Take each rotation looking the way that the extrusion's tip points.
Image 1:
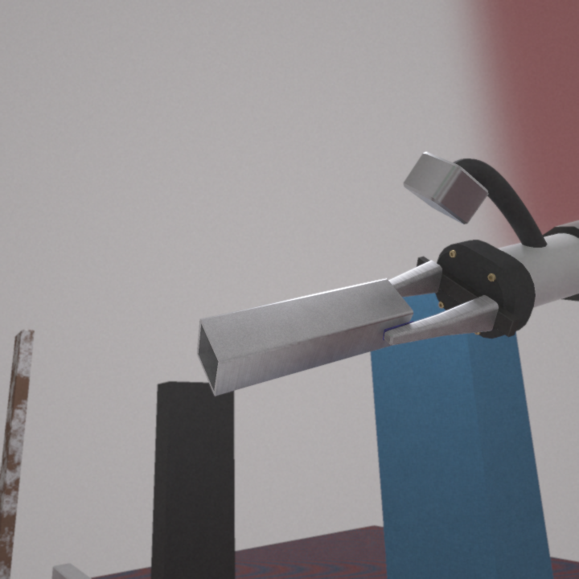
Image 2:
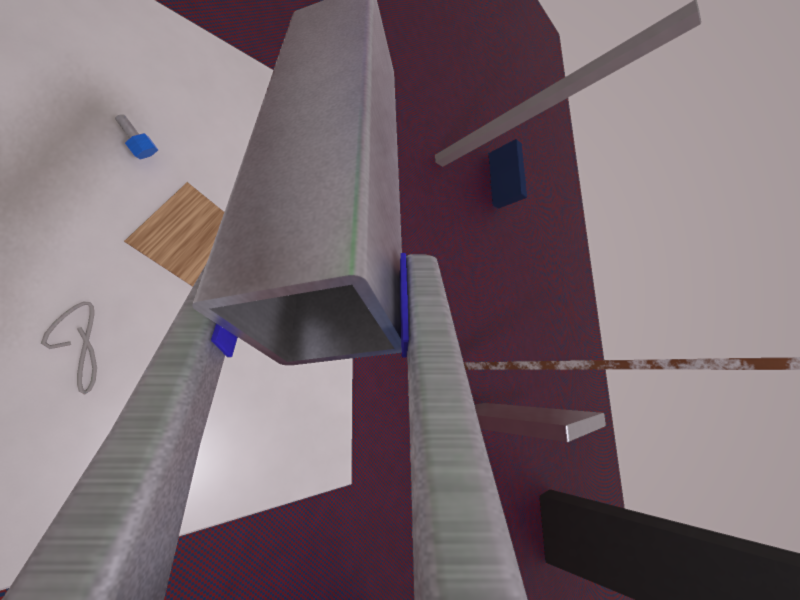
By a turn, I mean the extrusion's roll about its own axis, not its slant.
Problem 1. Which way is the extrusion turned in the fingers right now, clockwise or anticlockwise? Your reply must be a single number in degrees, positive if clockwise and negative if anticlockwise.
-15

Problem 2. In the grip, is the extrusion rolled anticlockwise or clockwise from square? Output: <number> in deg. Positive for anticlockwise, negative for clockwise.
15
